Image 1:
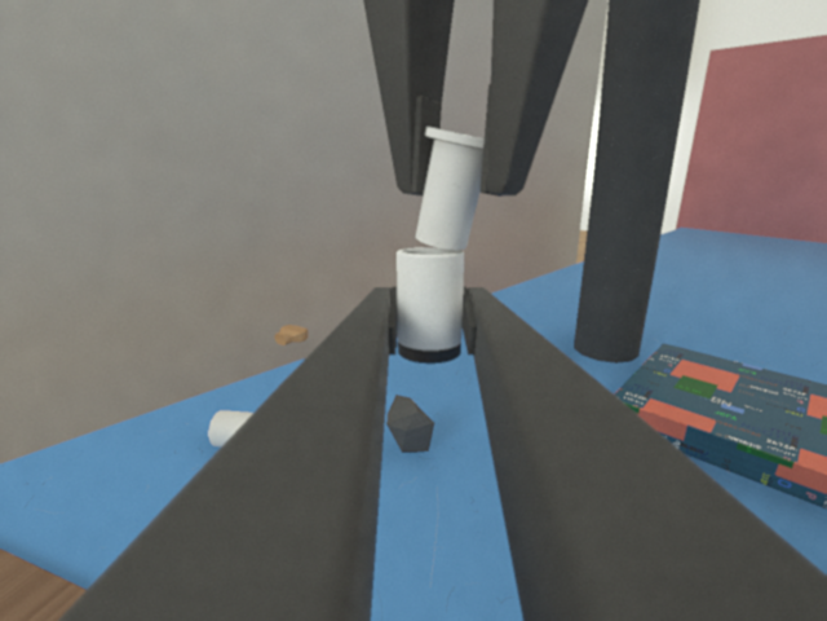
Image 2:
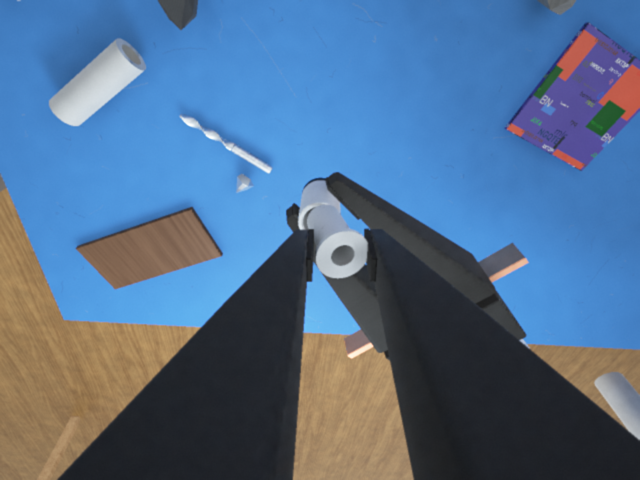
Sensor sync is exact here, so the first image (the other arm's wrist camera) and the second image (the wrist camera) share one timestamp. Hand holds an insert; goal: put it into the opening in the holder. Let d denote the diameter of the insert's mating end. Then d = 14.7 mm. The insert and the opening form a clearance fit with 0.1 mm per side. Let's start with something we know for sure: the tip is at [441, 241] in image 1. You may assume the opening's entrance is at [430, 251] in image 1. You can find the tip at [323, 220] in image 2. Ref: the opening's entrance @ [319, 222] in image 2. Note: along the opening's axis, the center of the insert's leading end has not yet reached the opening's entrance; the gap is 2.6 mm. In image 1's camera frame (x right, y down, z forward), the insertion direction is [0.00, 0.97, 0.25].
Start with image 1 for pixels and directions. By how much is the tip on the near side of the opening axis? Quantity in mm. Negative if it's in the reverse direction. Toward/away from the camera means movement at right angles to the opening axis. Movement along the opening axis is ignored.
-1.0
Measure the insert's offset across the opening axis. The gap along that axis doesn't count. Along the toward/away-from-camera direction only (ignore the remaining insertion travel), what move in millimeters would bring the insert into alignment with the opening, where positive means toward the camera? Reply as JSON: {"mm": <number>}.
{"mm": 1.0}
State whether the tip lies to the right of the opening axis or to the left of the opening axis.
right
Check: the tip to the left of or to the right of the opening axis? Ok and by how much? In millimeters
3.0 mm right
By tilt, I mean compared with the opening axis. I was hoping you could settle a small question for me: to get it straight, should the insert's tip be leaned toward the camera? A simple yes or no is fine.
Yes
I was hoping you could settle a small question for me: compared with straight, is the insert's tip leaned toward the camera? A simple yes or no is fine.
No
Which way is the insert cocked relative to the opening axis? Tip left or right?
left
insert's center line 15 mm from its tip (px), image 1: [452, 188]
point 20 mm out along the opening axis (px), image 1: [431, 177]
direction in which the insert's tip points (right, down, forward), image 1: [-0.19, 0.90, 0.39]
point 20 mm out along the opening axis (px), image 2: [319, 246]
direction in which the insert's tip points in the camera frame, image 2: [-0.23, -0.50, 0.84]
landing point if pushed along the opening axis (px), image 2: [323, 217]
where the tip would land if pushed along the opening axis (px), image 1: [440, 250]
